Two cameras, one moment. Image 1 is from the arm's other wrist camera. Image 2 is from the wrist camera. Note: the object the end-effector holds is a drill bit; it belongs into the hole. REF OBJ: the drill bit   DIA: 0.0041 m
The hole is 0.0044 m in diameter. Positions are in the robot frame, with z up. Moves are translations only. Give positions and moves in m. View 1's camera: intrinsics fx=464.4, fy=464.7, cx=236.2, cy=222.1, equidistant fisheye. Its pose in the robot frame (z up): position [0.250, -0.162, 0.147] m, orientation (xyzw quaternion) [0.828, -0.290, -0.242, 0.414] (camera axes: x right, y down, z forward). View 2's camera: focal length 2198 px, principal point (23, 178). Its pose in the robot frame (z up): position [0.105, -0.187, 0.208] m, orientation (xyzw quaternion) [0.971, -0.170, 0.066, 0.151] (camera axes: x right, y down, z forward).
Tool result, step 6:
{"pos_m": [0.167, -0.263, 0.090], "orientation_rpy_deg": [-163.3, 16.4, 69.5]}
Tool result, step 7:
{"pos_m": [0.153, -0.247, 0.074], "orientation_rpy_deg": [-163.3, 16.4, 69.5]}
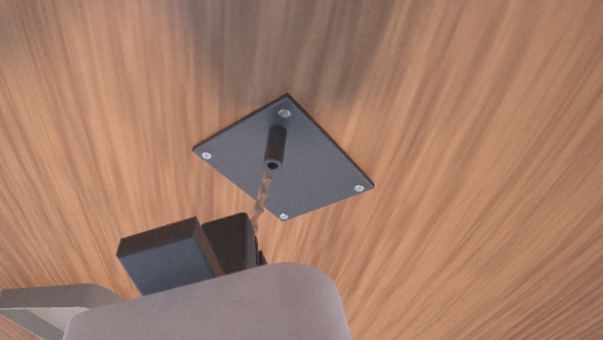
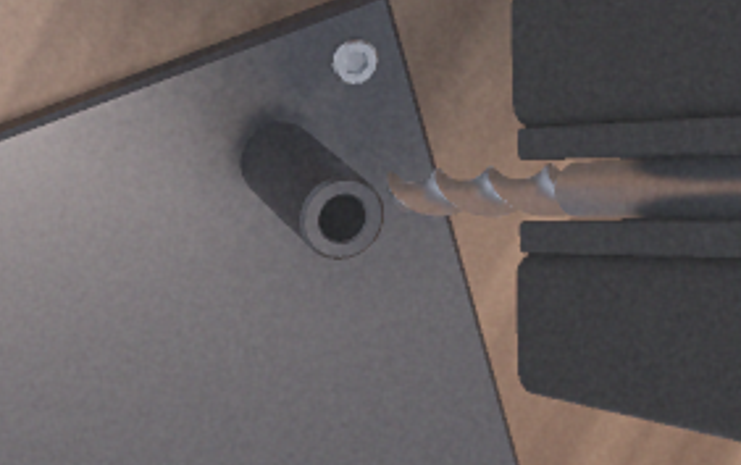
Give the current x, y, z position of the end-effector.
[0.153, -0.247, 0.074]

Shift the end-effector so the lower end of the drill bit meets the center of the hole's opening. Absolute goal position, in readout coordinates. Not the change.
[0.150, -0.251, 0.065]
